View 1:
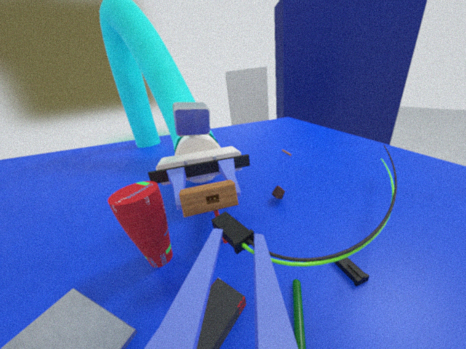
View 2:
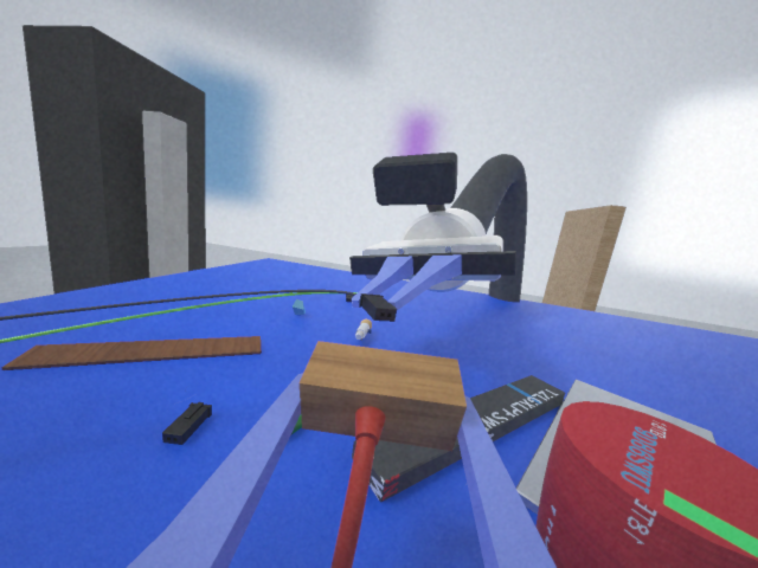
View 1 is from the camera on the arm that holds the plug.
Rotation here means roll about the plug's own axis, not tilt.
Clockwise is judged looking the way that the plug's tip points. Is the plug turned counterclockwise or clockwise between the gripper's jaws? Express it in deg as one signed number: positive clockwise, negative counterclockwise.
-16.1
